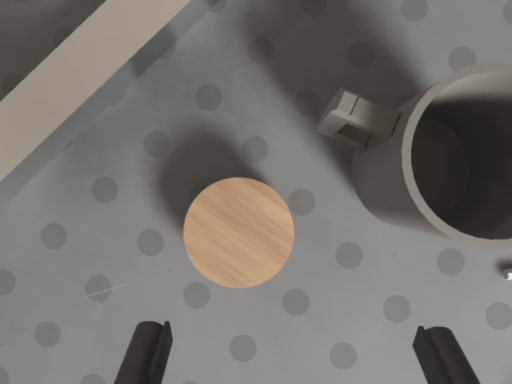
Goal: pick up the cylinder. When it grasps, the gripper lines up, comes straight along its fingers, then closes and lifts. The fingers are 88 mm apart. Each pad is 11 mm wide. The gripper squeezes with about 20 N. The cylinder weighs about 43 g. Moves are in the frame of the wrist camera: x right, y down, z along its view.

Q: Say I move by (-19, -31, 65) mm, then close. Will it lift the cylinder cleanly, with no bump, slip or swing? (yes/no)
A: yes

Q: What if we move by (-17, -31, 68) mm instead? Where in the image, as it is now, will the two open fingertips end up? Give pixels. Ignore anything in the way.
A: (170, 227) and (328, 228)

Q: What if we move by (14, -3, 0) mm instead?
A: (210, 321) and (454, 325)
